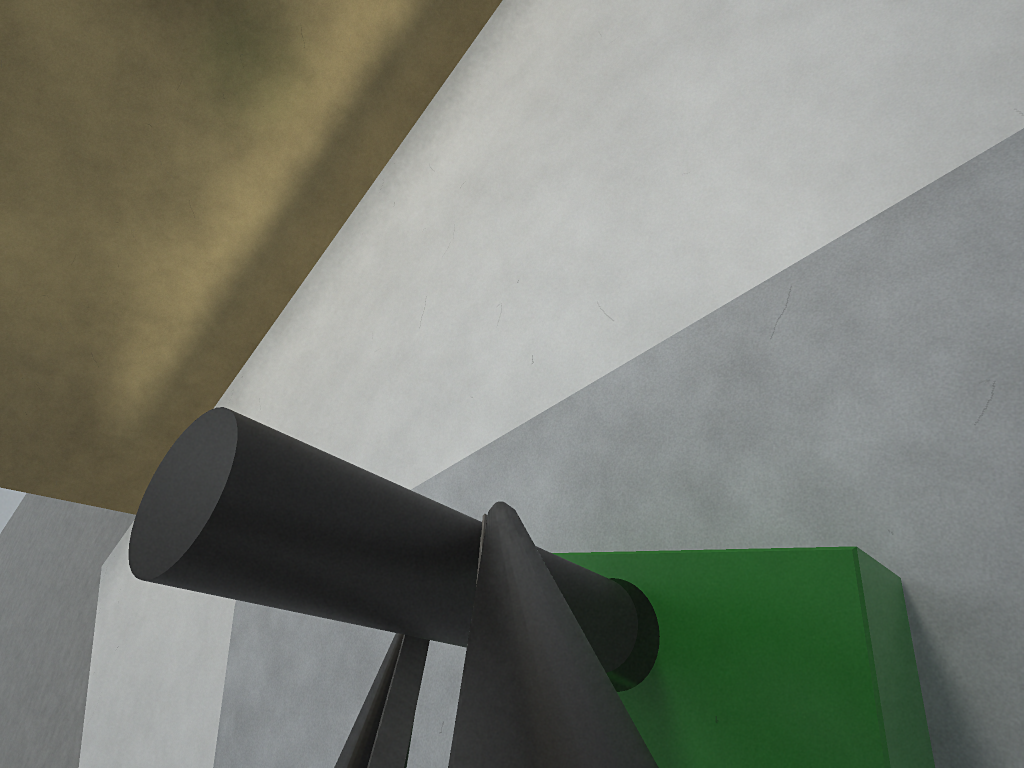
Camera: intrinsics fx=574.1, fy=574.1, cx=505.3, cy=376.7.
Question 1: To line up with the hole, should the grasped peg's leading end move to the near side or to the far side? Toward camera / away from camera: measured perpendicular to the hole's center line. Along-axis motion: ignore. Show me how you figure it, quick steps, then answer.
Tip at (596, 623), hole at (612, 632)
Gap along the axis ≈ 5.5 mm
Pushed straight in, it lands at (608, 625)
Its miss has a component of 4.0 px to the far side
Scale that way ≈ 3.51 px/mm
Offset = 4.0 / 3.51 = 1.1 mm
So: near side

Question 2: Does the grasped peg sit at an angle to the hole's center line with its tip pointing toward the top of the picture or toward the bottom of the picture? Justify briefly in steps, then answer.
Tip at (596, 623)
50 mm back along its center line: (463, 580)
If it were straight, that would be at (448, 599)
The difference has a component of 20.6 px toward the top of the picture
At about 5.76 px/mm, that's 20.6 / 5.76 = 3.6 mm
Its rear end leans asin(3.6 / 50) = 4° that way, so its tip points toward the bottom of the picture
So: down

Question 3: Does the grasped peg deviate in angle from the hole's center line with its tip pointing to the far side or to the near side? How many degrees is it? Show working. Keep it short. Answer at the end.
Tip at (596, 623)
50 mm back along its center line: (463, 580)
If it were straight, that would be at (448, 599)
The difference has a component of 11.3 px to the near side
At about 3.72 px/mm, that's 11.3 / 3.72 = 3.0 mm
Its rear end leans asin(3.0 / 50) = 3° that way, so its tip points to the far side
So: far side, 3 deg

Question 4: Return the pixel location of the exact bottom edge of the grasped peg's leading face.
(590, 673)

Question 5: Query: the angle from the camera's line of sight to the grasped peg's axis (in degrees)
30 deg

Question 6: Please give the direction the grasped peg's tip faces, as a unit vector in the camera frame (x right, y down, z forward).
[0.60, 0.45, 0.67]

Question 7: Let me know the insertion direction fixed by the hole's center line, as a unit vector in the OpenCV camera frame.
[0.65, 0.37, 0.66]
